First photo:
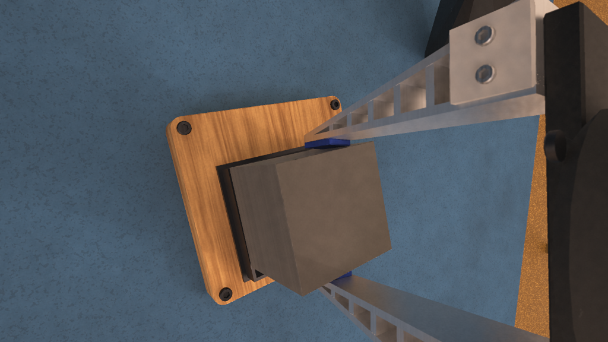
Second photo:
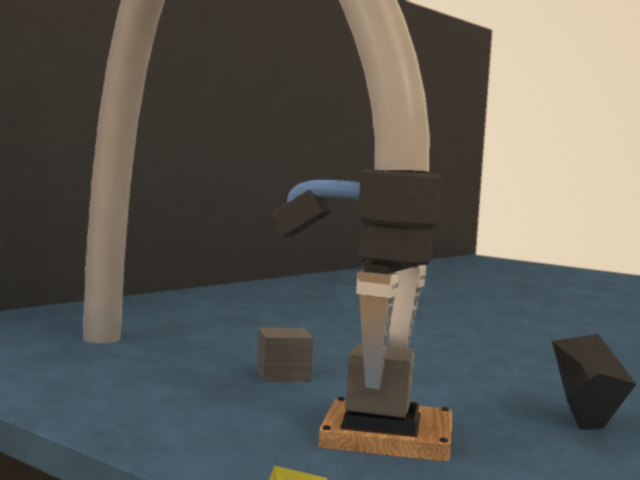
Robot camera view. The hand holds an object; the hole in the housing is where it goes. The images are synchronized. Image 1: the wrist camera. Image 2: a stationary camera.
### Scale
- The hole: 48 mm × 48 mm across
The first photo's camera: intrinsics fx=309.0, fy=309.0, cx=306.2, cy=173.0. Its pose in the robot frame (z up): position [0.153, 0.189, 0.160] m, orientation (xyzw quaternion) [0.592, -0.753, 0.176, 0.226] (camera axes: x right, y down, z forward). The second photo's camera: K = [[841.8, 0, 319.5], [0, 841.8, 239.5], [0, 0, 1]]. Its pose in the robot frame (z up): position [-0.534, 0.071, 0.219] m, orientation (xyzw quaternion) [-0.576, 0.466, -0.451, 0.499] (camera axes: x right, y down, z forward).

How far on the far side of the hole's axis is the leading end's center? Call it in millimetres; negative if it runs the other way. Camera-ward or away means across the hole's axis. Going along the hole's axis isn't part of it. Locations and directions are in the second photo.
4
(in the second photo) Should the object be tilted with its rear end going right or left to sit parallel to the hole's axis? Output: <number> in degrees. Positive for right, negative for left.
-1
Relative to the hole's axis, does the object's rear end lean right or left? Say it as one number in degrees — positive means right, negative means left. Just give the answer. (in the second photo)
1
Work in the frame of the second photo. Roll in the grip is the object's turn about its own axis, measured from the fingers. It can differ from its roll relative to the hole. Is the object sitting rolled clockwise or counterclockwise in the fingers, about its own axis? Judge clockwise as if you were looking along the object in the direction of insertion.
Counterclockwise
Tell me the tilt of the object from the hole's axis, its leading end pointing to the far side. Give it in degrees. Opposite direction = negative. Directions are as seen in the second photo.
-1
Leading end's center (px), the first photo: (284, 204)
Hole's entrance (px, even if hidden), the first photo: (291, 209)
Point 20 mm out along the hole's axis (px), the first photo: (313, 213)
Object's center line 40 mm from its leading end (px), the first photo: (335, 211)
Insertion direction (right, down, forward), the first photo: [-0.55, 0.00, 0.84]
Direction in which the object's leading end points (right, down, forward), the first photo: [-0.56, 0.02, 0.83]
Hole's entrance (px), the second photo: (382, 408)
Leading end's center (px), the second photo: (378, 405)
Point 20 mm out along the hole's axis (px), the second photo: (384, 384)
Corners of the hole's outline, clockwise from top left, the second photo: (356, 397), (414, 403), (411, 421), (348, 414)
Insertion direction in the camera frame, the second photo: [-0.05, 0.99, 0.10]
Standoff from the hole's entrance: 1 mm
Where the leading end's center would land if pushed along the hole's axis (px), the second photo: (378, 406)
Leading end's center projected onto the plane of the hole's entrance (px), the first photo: (283, 204)
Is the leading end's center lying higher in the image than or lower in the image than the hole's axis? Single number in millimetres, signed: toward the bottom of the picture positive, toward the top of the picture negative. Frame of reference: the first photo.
-2
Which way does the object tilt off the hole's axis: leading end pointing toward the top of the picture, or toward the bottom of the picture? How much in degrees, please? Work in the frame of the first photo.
Down, 1 degree
